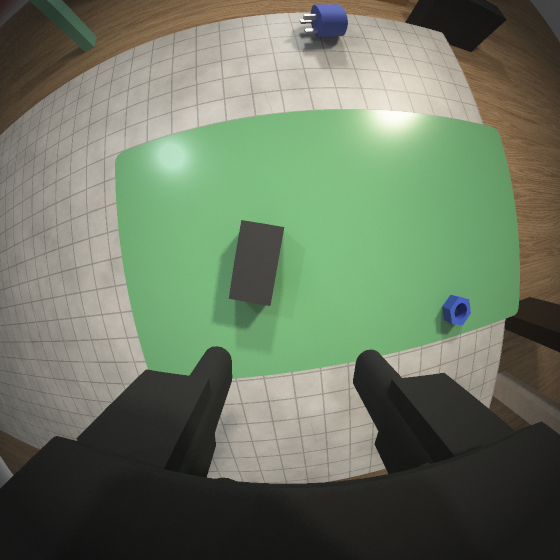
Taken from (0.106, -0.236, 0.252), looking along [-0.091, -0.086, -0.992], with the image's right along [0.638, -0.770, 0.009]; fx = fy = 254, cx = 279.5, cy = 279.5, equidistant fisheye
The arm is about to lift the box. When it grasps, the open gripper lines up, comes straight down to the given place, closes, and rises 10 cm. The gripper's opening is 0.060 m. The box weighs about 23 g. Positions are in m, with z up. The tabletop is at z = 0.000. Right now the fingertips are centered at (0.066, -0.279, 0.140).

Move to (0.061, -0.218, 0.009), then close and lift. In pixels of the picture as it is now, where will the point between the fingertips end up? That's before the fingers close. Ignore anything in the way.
(233, 272)

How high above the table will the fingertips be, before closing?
0.009 m

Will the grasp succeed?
No.

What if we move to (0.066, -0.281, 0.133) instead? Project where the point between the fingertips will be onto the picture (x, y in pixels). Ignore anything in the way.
(295, 365)

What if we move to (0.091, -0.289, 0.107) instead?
(329, 323)

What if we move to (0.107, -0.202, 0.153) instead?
(214, 192)

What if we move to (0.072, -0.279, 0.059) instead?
(292, 317)
